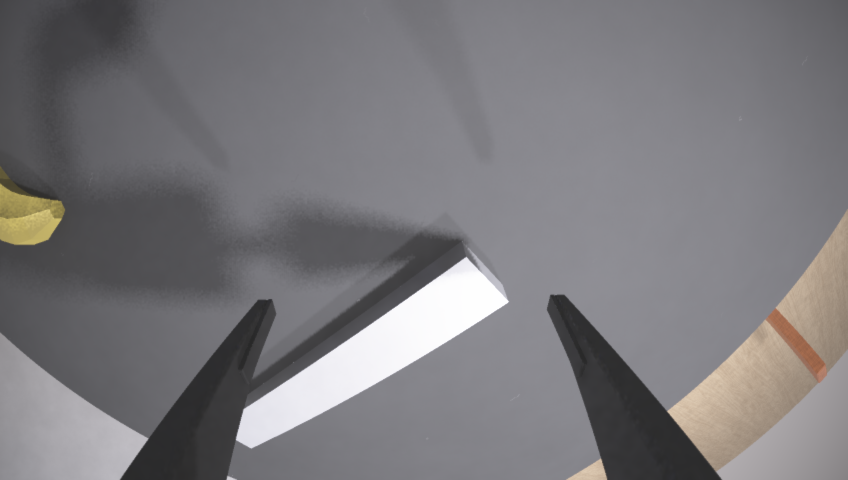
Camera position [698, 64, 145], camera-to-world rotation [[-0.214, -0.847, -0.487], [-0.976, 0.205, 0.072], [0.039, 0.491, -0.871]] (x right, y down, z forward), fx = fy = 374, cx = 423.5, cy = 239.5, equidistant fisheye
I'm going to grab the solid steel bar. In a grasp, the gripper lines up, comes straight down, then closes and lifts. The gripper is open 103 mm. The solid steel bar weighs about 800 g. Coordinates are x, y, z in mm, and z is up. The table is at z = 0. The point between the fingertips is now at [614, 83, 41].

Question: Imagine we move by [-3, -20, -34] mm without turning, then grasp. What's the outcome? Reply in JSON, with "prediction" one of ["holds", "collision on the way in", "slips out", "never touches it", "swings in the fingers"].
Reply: {"prediction": "slips out"}

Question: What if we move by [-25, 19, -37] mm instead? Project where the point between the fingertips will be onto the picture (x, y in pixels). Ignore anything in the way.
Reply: [383, 304]

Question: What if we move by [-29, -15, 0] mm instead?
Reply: [464, 351]
